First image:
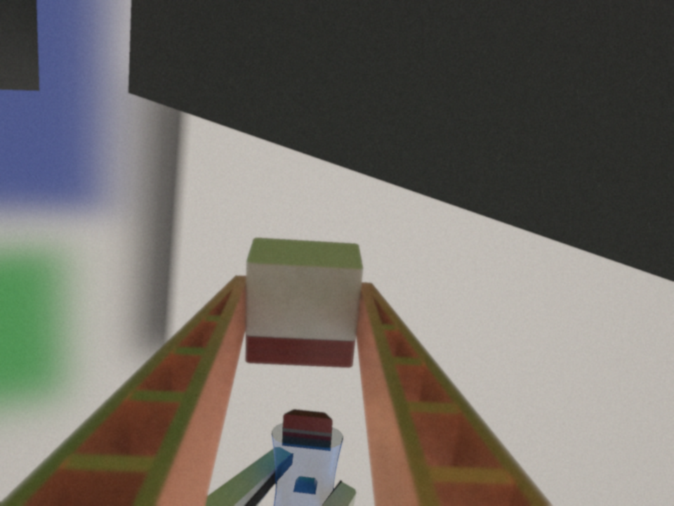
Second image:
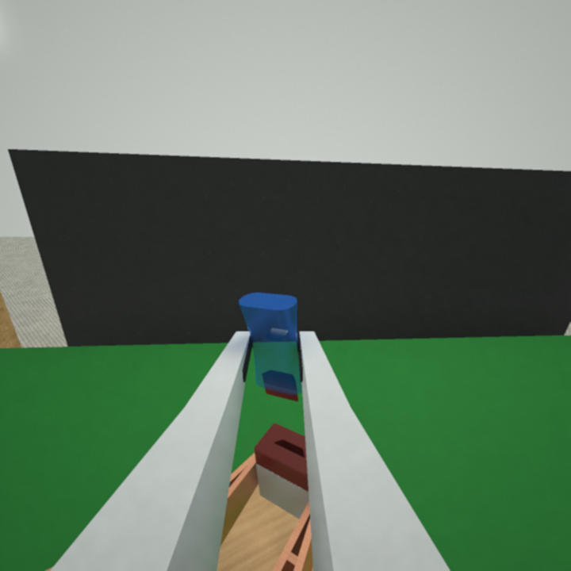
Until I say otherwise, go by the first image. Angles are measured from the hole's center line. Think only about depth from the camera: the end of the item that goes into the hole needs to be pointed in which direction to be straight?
Toward the camera
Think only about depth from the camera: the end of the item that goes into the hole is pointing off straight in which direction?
Away from the camera
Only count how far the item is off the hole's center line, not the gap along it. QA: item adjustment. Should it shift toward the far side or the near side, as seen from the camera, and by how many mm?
Near side, 2.1 mm
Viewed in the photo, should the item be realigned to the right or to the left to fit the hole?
Left
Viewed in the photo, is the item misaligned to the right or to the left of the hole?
Right
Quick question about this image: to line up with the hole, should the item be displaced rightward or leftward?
It should be displaced leftward.
